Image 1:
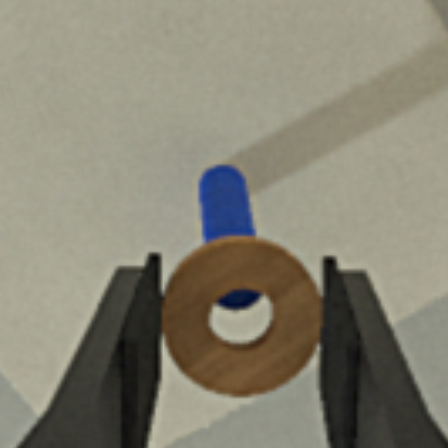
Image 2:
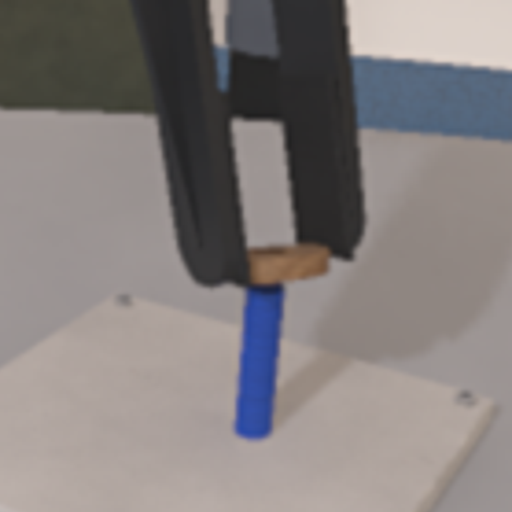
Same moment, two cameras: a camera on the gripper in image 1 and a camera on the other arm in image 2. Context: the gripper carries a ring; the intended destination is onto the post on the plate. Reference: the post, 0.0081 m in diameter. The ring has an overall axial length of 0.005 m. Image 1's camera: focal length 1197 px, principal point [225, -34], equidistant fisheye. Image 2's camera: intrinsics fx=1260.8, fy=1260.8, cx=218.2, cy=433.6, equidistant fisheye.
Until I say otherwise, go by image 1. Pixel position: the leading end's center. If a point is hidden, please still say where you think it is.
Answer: [239, 312]

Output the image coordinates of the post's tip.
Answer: [236, 286]

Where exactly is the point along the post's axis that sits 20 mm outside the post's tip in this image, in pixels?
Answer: [247, 364]

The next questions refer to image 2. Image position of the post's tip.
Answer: [265, 286]

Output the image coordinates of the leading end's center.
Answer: [274, 274]

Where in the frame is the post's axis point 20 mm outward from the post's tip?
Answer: [274, 193]

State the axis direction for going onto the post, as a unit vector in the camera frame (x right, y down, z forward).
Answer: [-0.06, 0.86, 0.50]

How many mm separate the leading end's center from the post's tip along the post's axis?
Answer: 3 mm

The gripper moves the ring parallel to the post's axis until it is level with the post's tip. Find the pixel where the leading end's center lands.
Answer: [272, 290]

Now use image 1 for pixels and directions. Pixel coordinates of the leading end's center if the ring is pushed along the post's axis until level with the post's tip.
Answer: [238, 300]

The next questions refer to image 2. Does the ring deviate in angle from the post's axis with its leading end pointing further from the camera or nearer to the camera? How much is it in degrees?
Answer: nearer, 15 deg

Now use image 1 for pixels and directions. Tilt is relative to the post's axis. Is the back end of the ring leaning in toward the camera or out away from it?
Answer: toward
